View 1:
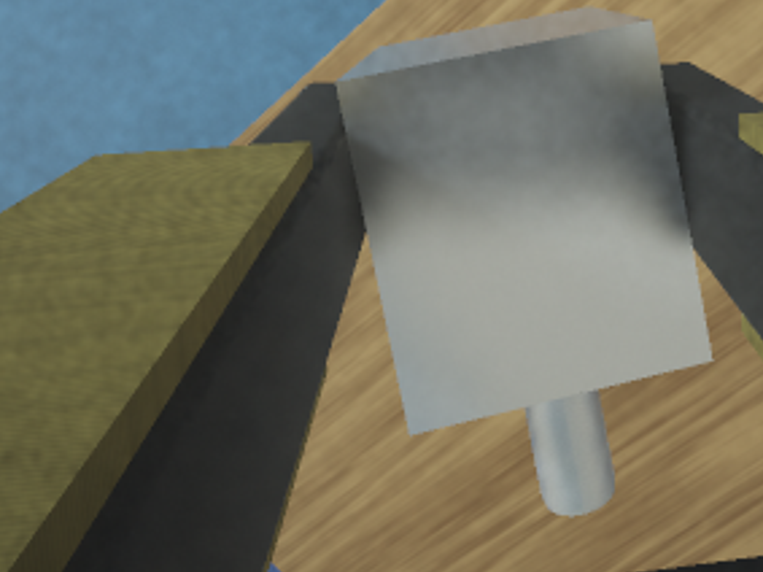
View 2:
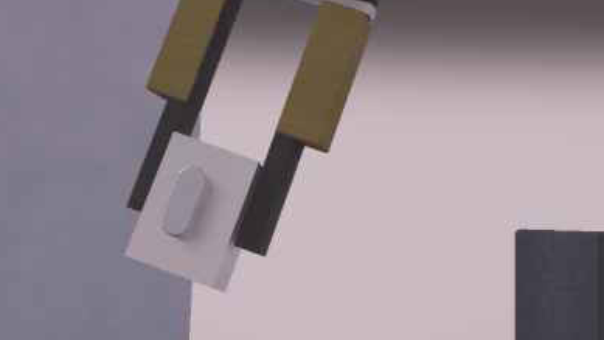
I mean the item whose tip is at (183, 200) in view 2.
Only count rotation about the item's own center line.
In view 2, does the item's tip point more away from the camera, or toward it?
toward
